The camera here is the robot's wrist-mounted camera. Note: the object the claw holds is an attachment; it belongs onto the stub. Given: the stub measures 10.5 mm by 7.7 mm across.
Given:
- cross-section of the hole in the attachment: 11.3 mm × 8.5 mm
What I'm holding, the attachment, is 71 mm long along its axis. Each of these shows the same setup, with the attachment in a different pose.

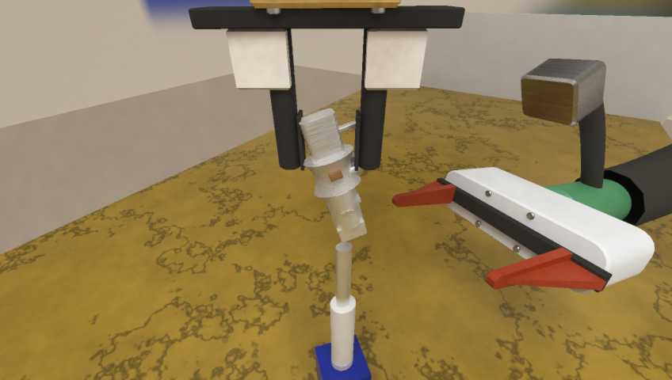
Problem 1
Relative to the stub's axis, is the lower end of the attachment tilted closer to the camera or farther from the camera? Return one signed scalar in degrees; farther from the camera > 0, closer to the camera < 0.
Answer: +4
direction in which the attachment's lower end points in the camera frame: [0.24, 0.77, 0.59]

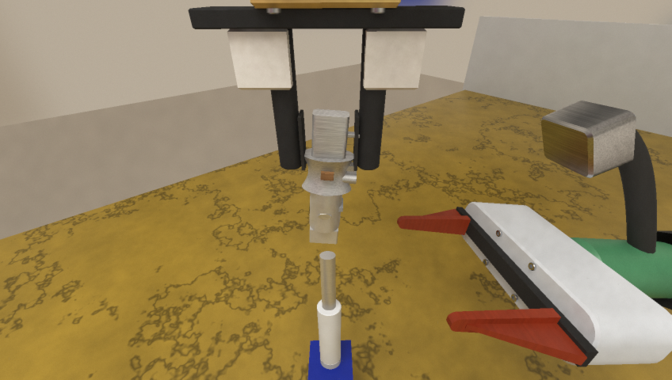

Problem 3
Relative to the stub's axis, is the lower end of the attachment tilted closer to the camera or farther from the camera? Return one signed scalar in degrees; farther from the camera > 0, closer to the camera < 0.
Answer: 0
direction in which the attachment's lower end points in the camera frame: [-0.07, 0.83, 0.56]

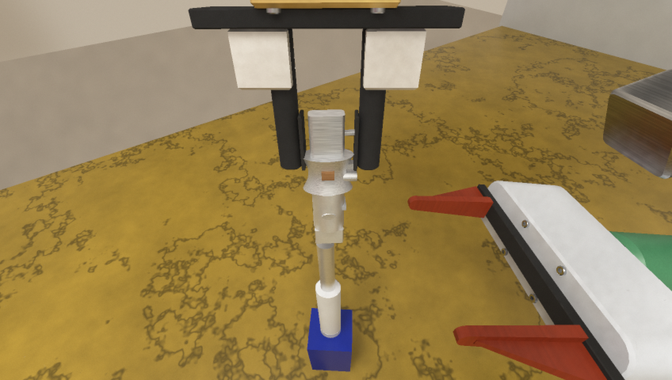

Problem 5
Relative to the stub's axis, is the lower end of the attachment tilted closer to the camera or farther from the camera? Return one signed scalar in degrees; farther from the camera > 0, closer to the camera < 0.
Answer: -11
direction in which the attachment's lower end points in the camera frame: [0.00, 0.83, 0.56]

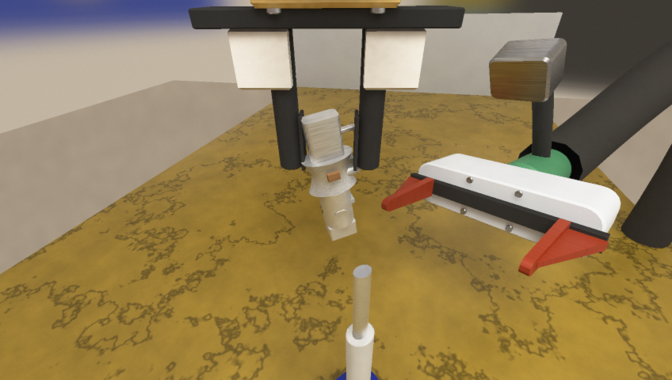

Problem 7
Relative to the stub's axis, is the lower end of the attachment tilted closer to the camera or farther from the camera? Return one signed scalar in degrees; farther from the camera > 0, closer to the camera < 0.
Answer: +7
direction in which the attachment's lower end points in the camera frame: [0.14, 0.76, 0.64]

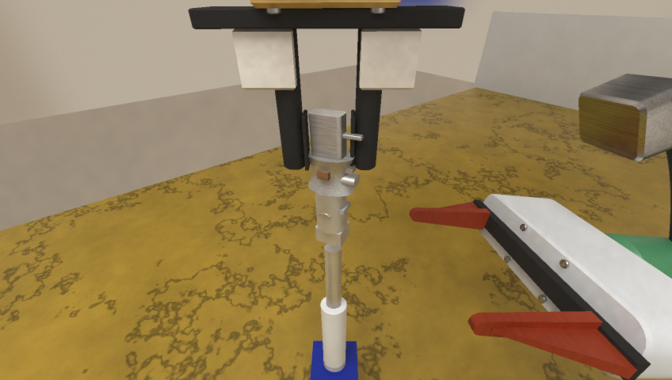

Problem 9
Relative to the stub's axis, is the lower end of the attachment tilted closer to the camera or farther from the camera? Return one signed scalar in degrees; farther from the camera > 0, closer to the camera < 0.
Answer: -2
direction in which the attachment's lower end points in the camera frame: [0.03, 0.84, 0.54]

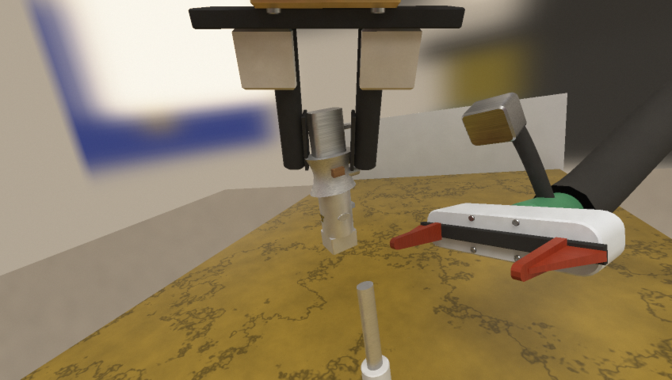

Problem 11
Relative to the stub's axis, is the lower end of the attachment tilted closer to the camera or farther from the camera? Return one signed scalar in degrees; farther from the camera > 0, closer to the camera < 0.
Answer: +10
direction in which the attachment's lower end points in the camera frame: [0.11, 0.91, 0.40]

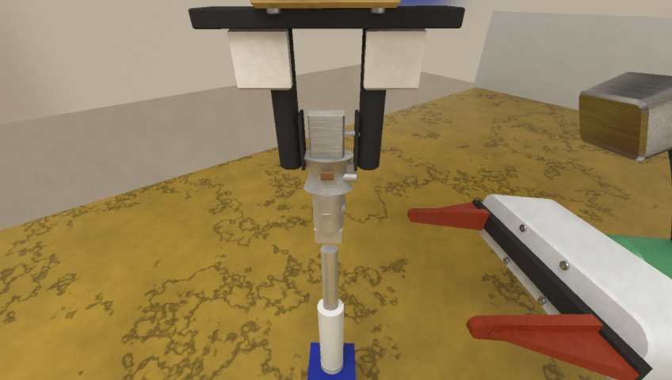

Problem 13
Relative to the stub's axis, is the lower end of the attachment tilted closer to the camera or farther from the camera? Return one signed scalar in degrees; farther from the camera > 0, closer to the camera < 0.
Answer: 0
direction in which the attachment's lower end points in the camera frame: [0.00, 0.83, 0.56]

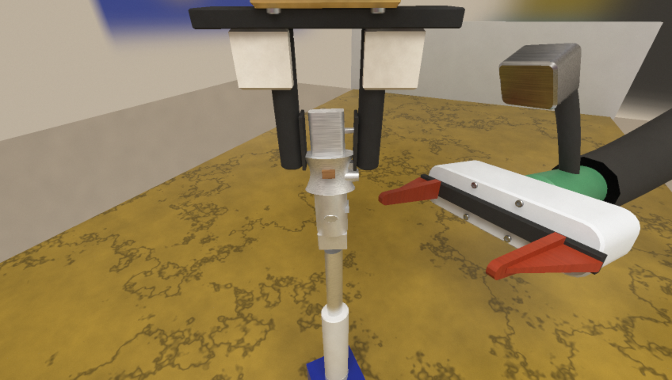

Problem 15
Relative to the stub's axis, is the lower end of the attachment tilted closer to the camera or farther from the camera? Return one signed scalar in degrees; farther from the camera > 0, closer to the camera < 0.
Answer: -6
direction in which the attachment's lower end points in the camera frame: [0.04, 0.90, 0.44]
